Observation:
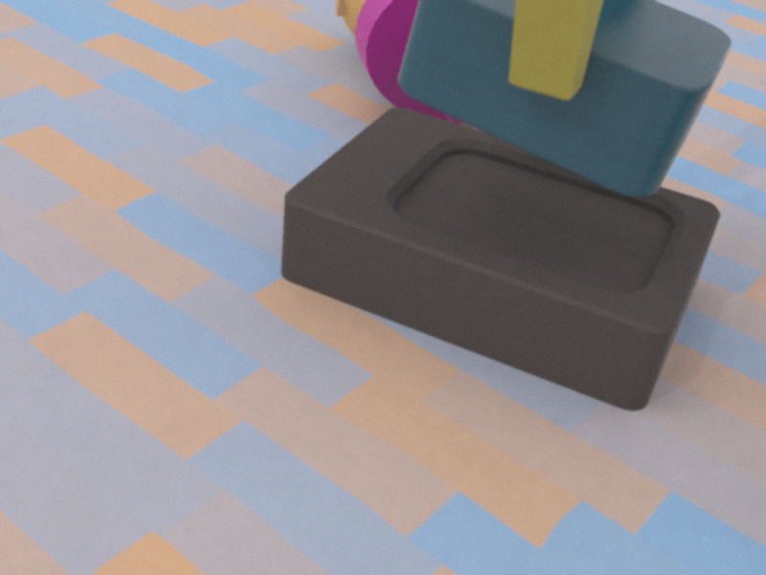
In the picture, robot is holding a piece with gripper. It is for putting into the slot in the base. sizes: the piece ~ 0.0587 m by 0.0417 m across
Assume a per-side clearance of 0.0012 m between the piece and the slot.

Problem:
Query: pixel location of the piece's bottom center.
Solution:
(544, 110)

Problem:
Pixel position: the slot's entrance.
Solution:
(537, 207)

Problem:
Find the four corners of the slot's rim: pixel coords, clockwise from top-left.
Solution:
(380, 207), (454, 135), (684, 206), (641, 297)

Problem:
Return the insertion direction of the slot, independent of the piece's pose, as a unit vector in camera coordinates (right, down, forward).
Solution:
[-0.10, 0.81, 0.58]

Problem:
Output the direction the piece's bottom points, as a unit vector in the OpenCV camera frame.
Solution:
[-0.23, 0.76, 0.61]

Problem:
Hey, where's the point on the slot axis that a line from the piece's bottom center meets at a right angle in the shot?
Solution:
(560, 104)

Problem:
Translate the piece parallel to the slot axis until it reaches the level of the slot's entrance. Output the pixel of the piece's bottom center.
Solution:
(521, 214)

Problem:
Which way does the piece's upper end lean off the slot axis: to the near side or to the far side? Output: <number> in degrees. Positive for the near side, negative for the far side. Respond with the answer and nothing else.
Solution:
1

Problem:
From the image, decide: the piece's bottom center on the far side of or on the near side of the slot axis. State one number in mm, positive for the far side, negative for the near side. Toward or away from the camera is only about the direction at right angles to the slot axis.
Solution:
-4.8

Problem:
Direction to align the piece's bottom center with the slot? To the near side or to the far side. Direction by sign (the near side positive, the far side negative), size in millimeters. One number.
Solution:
-4.8

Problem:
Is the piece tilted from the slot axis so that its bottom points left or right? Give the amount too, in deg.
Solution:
Left, 8°

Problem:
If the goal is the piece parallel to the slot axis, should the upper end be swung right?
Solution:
No

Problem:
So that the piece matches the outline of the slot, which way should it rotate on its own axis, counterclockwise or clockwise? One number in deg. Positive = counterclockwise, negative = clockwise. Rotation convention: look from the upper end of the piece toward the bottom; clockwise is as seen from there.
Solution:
0
